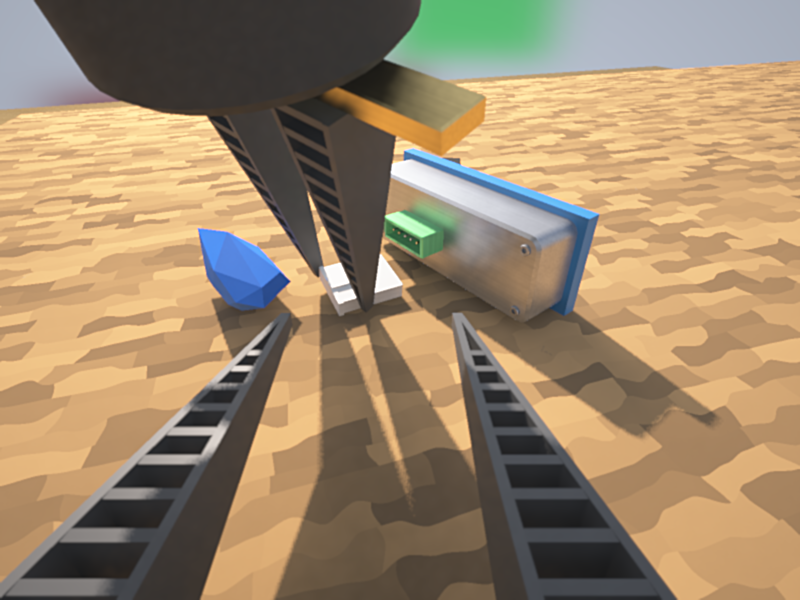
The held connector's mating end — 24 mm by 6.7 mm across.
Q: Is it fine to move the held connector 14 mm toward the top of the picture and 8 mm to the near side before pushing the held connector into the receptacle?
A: No. Tilt the held connector's tail end 6° toward the bottom of the picture and 9° to the near side, pivoting on its leading end. Twist it 9° counterclockwise, as seen from its tail end. Then make that move, and push it straight in.
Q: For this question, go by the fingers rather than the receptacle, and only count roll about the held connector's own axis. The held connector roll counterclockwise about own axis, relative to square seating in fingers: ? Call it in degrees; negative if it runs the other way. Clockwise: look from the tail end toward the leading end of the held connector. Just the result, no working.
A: +2
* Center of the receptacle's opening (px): (402, 237)
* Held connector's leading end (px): (391, 273)
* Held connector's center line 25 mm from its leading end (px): (339, 287)
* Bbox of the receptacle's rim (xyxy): [385, 220, 419, 255]
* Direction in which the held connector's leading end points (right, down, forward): [0.89, -0.27, 0.36]
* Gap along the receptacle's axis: 8 mm
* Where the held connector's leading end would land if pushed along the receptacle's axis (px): (404, 268)
